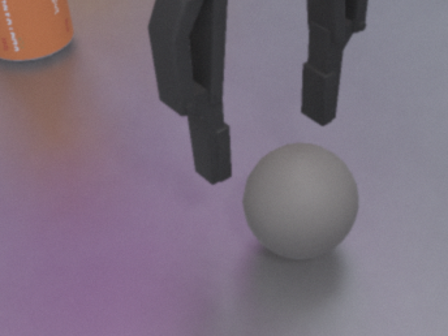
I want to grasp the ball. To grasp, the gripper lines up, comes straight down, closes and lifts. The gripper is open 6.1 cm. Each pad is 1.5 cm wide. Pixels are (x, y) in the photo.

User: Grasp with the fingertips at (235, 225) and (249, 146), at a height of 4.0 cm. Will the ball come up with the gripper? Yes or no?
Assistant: No
